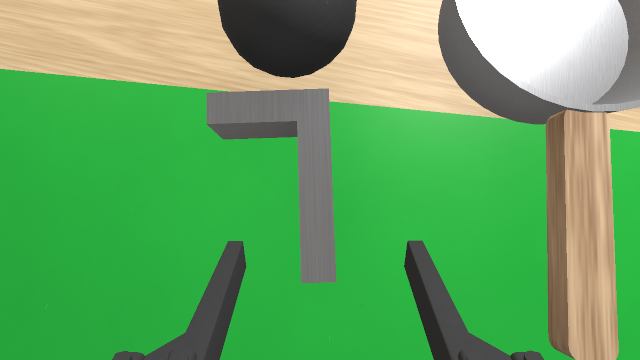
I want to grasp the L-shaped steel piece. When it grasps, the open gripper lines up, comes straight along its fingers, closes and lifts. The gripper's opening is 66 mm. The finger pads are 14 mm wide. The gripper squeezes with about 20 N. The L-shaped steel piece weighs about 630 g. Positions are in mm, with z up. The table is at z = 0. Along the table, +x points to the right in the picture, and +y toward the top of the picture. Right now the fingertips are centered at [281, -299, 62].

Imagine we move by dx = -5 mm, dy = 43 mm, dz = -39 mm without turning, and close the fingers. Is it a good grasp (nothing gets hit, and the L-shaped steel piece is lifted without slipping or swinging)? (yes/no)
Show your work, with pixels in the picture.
Open fingertips: [254, 167] and [376, 166]
Their height above the table: 22 mm
Way in: clear.
The fingers overlap it by 16 mm from their tips.
Width at the pads: 17 mm
Once gripped, the pads press on it head-on.
Weight: about 630 g
Center of mass: [296, 162]
The pads can hold that.
Answer: yes
